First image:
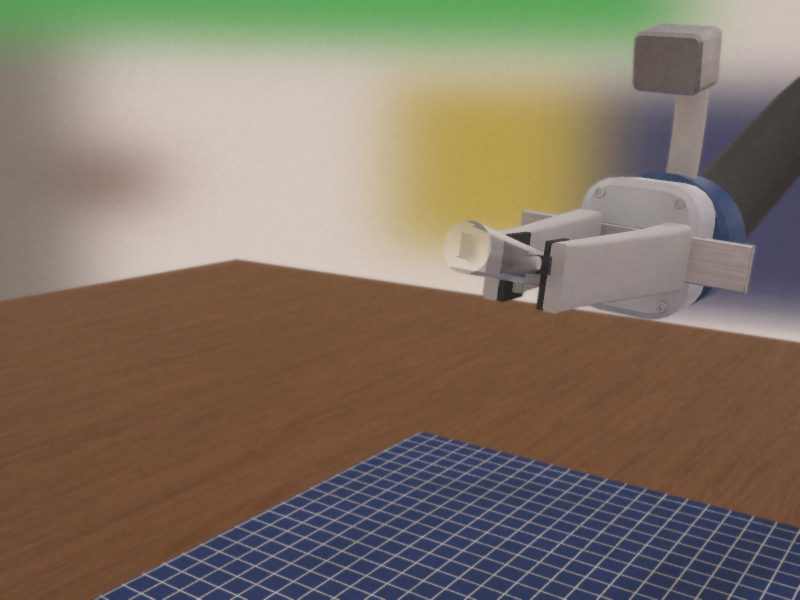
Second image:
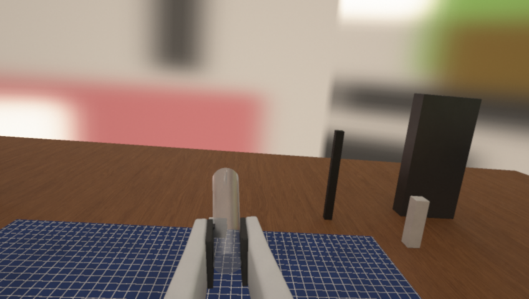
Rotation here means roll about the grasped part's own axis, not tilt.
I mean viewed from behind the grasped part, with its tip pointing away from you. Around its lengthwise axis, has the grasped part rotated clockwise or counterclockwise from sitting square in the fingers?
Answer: clockwise

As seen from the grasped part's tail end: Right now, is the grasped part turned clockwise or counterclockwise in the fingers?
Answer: clockwise

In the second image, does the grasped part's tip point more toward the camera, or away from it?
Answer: away
